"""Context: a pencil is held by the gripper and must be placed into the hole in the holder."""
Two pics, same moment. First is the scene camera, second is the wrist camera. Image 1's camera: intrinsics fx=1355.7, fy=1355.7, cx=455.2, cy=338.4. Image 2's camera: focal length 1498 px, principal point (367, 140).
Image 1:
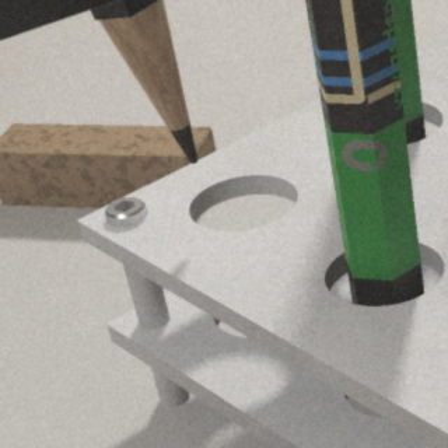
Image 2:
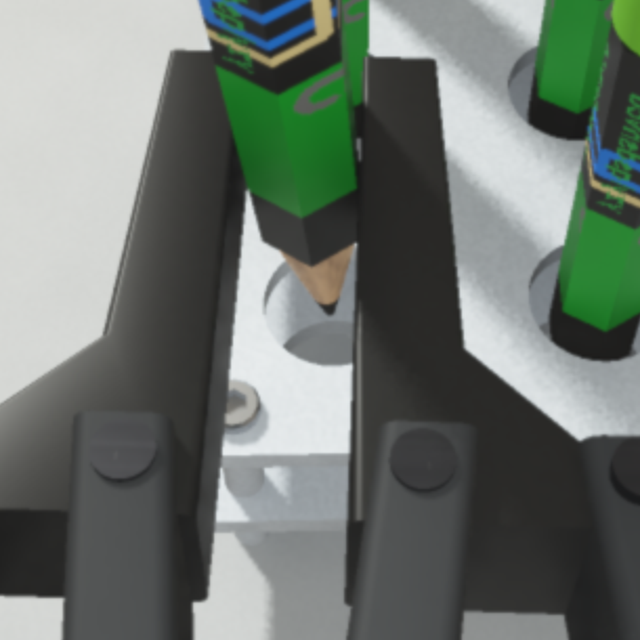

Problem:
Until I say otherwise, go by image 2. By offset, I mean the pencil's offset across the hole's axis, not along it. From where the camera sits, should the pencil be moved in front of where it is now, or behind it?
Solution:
behind
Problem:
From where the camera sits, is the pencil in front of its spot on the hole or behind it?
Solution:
in front
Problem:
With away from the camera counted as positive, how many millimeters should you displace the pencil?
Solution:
6.7 mm
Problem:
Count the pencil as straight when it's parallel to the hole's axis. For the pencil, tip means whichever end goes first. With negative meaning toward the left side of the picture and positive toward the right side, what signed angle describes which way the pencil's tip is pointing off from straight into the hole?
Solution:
+3°
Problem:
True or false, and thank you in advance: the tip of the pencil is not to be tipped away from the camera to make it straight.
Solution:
True
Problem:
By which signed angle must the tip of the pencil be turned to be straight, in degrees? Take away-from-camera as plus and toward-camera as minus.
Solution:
-8°
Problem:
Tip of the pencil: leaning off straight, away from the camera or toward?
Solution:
Away
